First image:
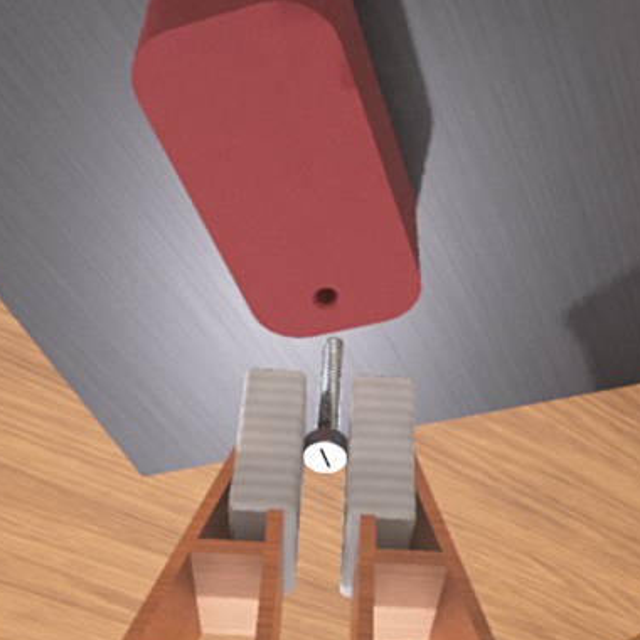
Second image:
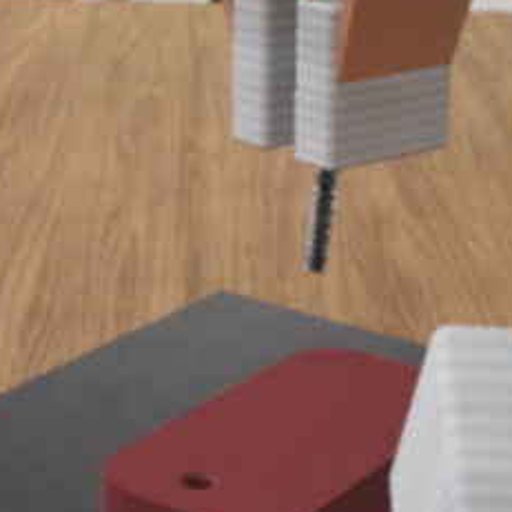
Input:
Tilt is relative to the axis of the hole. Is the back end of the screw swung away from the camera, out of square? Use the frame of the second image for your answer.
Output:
Yes

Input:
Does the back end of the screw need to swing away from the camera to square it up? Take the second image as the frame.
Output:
No

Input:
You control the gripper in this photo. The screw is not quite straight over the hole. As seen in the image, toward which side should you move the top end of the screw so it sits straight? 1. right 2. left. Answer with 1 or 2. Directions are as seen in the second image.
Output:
2

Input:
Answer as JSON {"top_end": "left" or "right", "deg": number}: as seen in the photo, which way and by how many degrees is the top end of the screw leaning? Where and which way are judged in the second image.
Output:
{"top_end": "right", "deg": 4}

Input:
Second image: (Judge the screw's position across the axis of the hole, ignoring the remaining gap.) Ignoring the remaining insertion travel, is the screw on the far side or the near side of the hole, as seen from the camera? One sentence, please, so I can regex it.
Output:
It is on the far side.

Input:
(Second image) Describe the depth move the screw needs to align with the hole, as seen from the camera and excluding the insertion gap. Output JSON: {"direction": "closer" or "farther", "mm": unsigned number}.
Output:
{"direction": "closer", "mm": 9.8}

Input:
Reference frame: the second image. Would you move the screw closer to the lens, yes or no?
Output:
Yes

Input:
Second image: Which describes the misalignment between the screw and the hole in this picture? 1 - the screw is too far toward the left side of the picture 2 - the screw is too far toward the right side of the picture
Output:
2

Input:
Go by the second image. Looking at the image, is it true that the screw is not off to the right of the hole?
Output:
No
